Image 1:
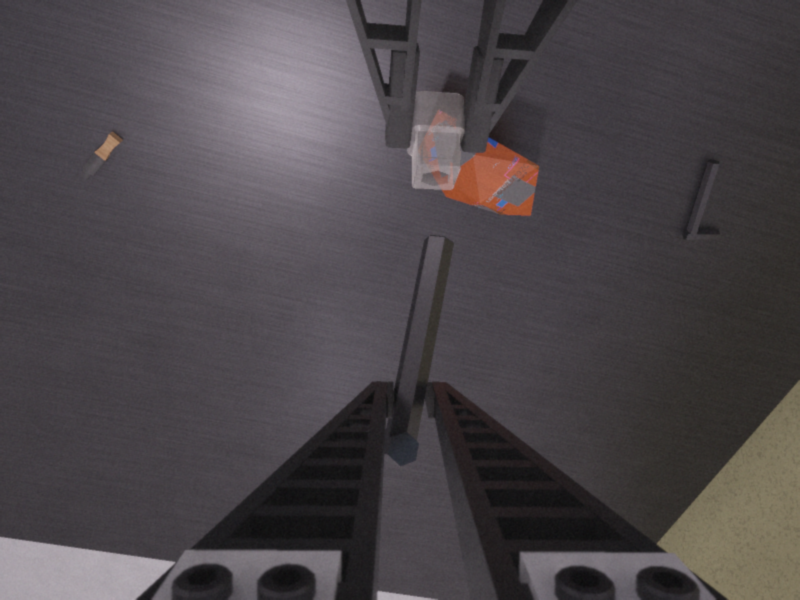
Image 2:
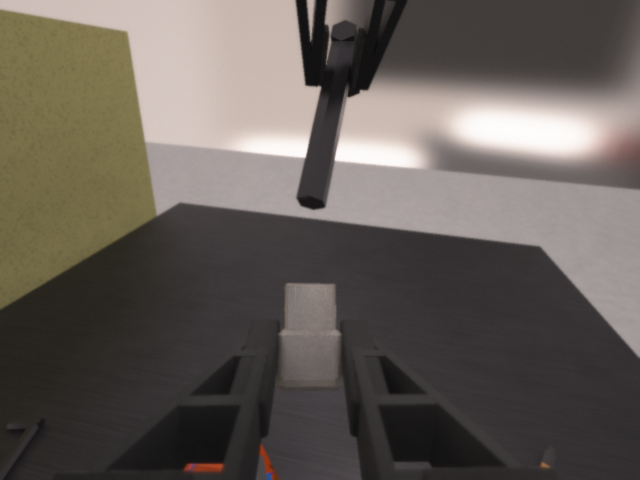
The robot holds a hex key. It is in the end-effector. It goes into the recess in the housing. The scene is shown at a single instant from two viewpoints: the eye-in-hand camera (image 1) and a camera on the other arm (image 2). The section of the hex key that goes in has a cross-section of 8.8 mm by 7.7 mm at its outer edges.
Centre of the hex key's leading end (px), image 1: (439, 239)
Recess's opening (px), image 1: (435, 178)
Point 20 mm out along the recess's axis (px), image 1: (436, 238)
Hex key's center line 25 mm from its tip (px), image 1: (423, 323)
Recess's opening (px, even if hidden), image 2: (310, 285)
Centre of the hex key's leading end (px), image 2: (310, 204)
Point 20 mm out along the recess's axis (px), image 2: (311, 216)
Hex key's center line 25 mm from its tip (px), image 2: (326, 129)
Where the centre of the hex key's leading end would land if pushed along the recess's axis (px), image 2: (310, 284)
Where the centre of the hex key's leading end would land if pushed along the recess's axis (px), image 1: (438, 171)
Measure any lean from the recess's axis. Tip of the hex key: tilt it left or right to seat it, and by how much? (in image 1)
Left by 11°
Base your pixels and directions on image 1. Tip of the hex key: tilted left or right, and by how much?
Right by 11°
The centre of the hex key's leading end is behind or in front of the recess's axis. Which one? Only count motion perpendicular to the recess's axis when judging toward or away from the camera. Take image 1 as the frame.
In front
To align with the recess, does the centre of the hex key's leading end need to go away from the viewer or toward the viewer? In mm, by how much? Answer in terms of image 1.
4.3 mm away
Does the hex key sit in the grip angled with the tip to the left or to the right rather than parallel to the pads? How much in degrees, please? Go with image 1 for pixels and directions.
11° right
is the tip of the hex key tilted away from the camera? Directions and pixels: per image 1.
no
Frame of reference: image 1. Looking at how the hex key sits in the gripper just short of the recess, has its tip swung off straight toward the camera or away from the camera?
Its tip has swung 3° toward the camera.
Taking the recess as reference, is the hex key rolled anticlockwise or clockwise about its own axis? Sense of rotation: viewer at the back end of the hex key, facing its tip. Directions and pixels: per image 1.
Clockwise
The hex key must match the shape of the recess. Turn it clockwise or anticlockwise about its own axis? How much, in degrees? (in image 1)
12° anticlockwise
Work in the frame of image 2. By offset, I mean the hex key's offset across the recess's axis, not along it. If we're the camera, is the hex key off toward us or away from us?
toward us
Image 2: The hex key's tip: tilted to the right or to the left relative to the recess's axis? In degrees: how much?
11° left
